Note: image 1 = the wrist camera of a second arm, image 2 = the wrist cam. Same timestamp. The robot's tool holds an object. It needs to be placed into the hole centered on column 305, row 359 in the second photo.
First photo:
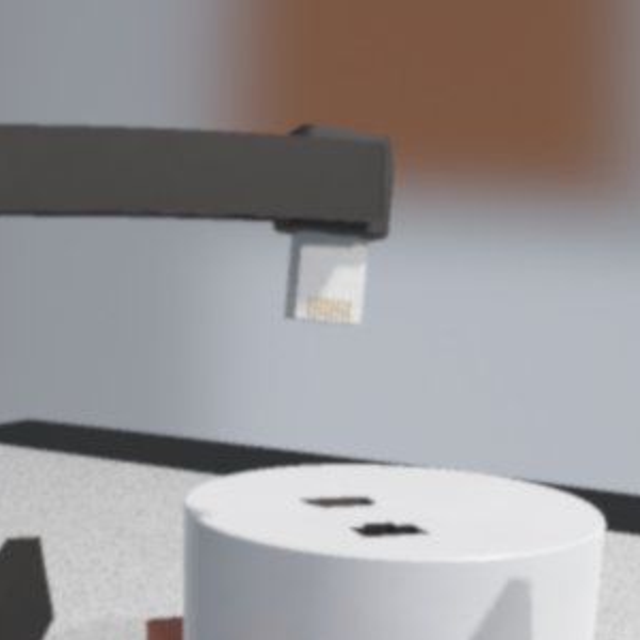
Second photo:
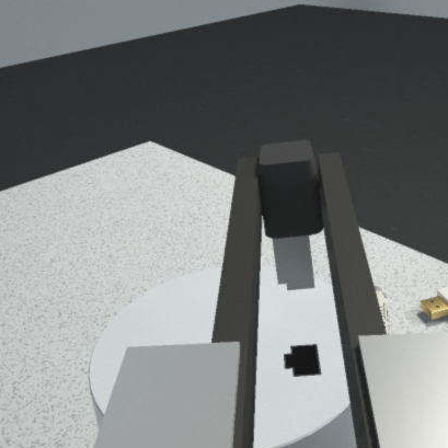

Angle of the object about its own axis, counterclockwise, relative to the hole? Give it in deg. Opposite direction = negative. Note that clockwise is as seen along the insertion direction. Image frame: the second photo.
-2

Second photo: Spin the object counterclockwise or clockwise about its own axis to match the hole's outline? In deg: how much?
Counterclockwise, 2 deg

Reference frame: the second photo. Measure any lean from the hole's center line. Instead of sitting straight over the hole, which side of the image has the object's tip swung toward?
Right

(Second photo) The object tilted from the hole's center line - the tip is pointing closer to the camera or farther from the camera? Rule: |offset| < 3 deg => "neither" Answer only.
Closer

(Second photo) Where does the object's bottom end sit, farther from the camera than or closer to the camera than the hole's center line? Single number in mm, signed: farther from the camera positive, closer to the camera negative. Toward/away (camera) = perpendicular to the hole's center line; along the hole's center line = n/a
-14.0

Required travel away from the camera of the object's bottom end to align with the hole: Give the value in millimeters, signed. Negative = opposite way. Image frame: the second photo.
+14.0
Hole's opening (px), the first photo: (389, 530)
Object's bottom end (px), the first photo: (321, 322)
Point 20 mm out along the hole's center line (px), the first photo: (394, 420)
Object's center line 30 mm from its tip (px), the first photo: (337, 150)
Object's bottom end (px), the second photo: (300, 277)
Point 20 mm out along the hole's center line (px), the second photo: (302, 302)
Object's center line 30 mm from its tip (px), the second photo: (286, 162)
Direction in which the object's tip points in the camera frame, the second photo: [0.12, 0.95, 0.29]
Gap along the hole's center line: 37.2 mm
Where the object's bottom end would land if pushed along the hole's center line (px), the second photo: (306, 395)
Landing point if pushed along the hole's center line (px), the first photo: (314, 533)

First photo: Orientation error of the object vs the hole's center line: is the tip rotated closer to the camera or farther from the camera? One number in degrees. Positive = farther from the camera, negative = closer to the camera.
-5

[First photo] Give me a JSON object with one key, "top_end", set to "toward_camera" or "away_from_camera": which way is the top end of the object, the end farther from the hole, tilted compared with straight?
{"top_end": "away_from_camera"}

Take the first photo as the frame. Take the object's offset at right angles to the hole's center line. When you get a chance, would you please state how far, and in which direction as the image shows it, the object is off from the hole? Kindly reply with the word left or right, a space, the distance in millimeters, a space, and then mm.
left 13.2 mm

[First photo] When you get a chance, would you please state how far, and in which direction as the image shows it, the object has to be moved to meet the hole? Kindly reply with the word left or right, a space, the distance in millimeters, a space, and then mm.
right 13.2 mm
